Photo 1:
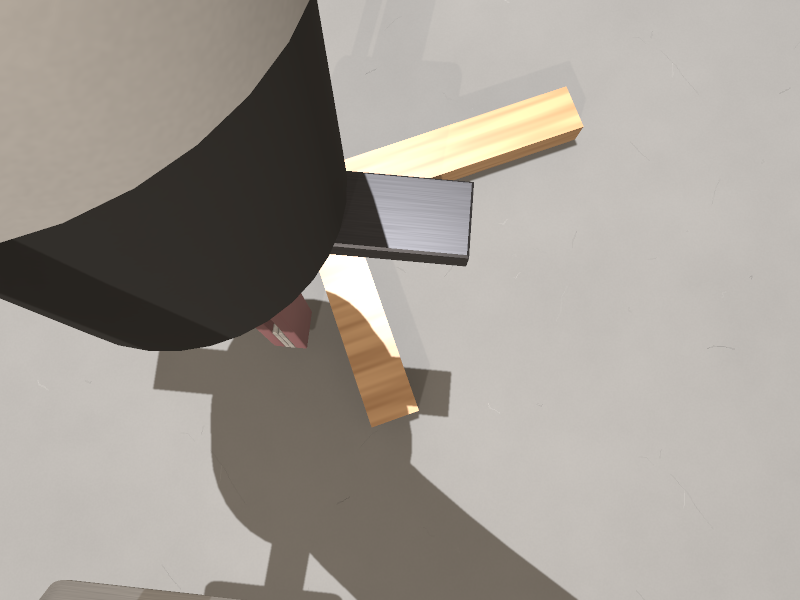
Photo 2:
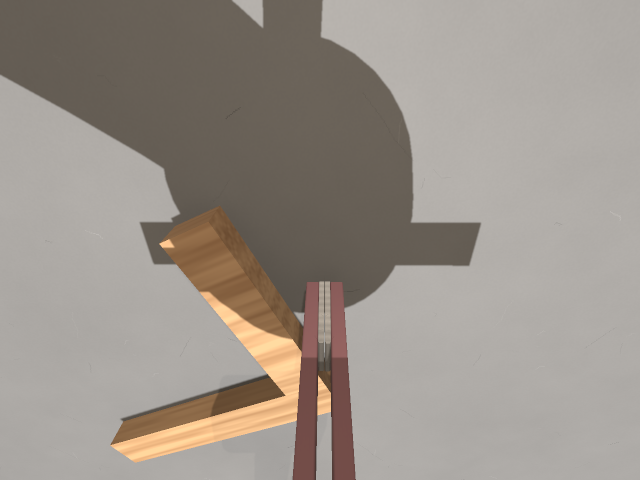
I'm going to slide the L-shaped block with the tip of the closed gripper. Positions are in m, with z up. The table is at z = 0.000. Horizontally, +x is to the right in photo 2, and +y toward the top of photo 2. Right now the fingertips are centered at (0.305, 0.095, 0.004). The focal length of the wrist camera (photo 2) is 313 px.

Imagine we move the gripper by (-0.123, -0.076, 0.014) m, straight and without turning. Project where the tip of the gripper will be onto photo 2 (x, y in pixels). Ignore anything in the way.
(66, 436)

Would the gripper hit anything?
Yes
